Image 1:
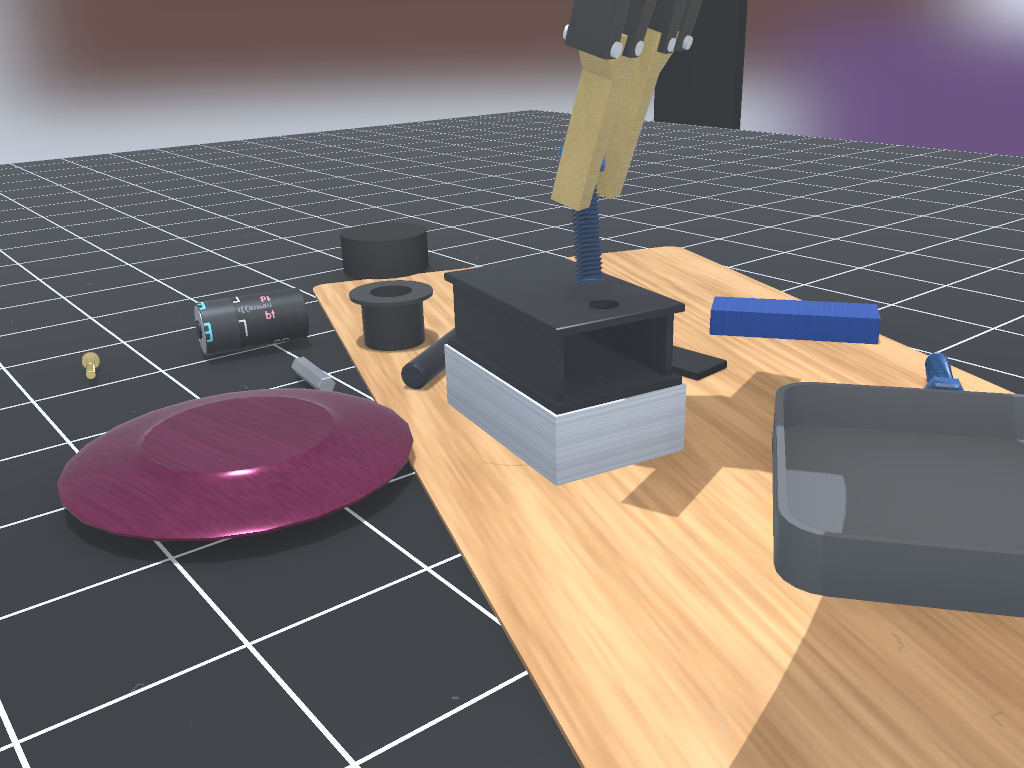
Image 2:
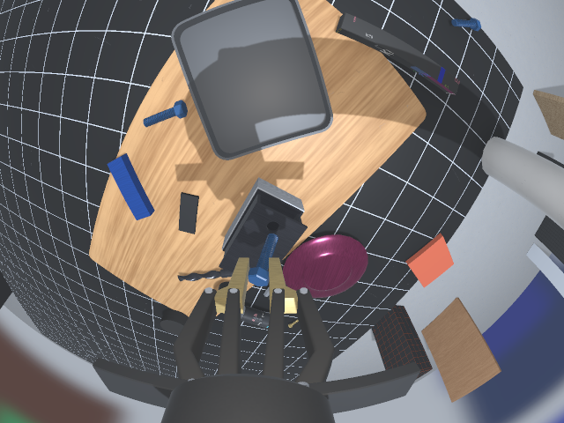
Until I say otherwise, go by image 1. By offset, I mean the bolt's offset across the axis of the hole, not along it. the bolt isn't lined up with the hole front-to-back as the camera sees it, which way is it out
back, away from the camera
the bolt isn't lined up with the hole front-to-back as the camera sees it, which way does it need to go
forward, toward the camera
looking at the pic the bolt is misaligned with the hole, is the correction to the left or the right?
to the right
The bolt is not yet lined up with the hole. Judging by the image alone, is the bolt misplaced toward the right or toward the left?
Toward the left
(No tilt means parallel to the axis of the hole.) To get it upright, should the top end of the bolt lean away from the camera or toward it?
toward
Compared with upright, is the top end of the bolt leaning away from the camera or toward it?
away
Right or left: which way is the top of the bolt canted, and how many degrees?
Left, 4 degrees
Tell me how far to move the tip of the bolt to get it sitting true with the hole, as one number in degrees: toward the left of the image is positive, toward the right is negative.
4°
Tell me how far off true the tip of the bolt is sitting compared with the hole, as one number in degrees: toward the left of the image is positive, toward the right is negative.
-4°
